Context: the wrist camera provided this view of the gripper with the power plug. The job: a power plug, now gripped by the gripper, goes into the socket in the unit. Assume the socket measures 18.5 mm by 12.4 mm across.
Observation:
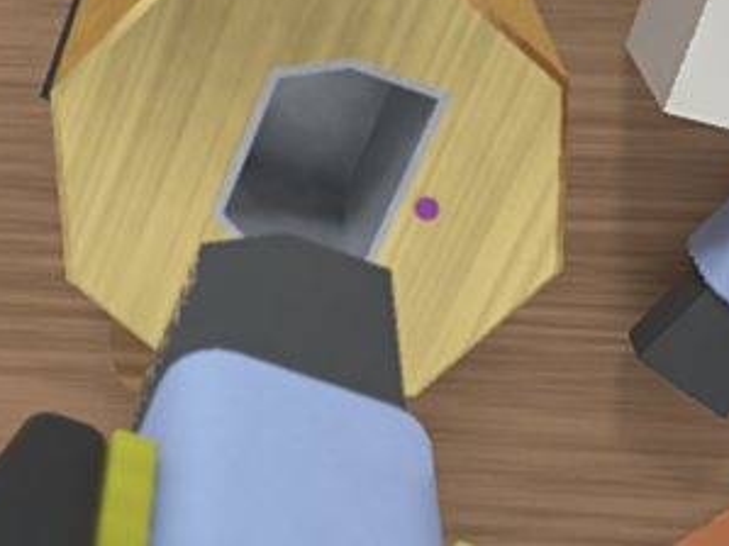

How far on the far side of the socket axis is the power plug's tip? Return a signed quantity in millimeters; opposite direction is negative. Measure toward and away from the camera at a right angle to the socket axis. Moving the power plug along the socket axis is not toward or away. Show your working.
Tip at [254, 347], socket at [322, 171]
Gap along the axis ≈ 24.7 mm
Pushed straight in, it lands at [257, 173]
Its miss has a component of 0.5 px away from the camera
Scale that way ≈ 11.18 px/mm
Offset = 0.5 / 11.18 = 0.0 mm
So: 0.0
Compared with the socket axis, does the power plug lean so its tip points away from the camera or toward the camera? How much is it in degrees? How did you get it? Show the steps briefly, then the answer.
Tip at [254, 347]
10 mm back along its center line: [249, 446]
If it were straight, that would be at [252, 443]
The difference has a component of 3.2 px away from the camera
At about 14.21 px/mm, that's 3.2 / 14.21 = 0.2 mm
Its back end leans asin(0.2 / 10) = 1° that way, so its tip points toward the camera
So: Toward, 1°
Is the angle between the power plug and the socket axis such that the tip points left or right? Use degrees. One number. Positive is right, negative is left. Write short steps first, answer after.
Tip at [254, 347]
10 mm back along its center line: [249, 446]
If it were straight, that would be at [252, 443]
The difference has a component of 2.7 px left
At about 16.91 px/mm, that's 2.7 / 16.91 = 0.2 mm
Its back end leans asin(0.2 / 10) = 1° that way, so its tip points right
So: 1
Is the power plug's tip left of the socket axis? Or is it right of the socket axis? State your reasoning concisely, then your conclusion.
Tip at [254, 347], socket at [322, 171]
Gap along the axis ≈ 24.7 mm
Pushed straight in, it lands at [257, 173]
Its miss has a component of 64.8 px left
Scale that way ≈ 12.47 px/mm
Offset = 64.8 / 12.47 = 5.2 mm
So: Left
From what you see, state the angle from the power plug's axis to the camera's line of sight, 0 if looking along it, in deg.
35°
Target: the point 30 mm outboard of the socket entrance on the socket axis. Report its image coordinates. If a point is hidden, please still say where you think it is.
[337, 394]
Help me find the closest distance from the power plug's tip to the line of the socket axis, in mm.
5.2 mm
